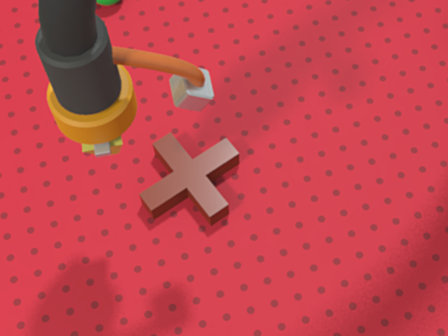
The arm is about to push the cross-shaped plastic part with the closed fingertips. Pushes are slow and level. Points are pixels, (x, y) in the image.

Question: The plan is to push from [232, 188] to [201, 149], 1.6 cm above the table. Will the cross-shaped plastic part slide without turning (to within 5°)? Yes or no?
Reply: No
